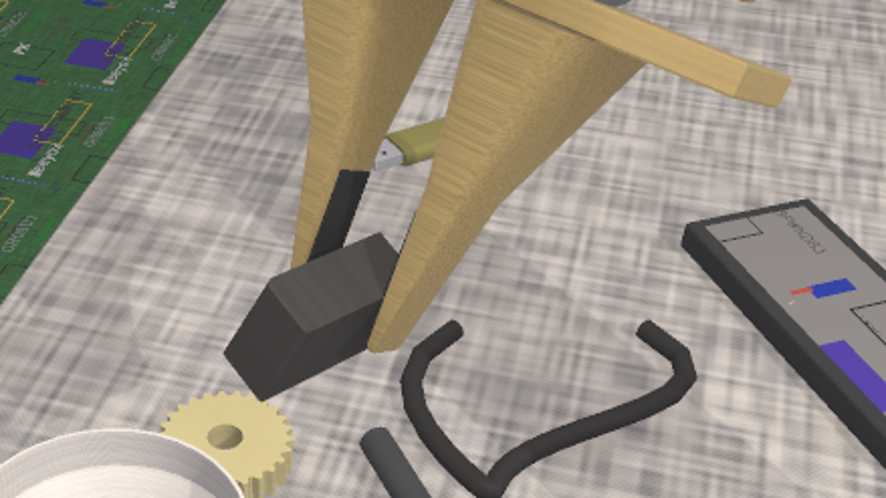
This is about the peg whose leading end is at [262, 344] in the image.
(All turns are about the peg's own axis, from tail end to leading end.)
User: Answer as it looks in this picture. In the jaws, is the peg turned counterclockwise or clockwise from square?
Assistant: Clockwise

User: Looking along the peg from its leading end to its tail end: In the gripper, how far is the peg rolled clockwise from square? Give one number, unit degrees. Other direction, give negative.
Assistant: 24.0
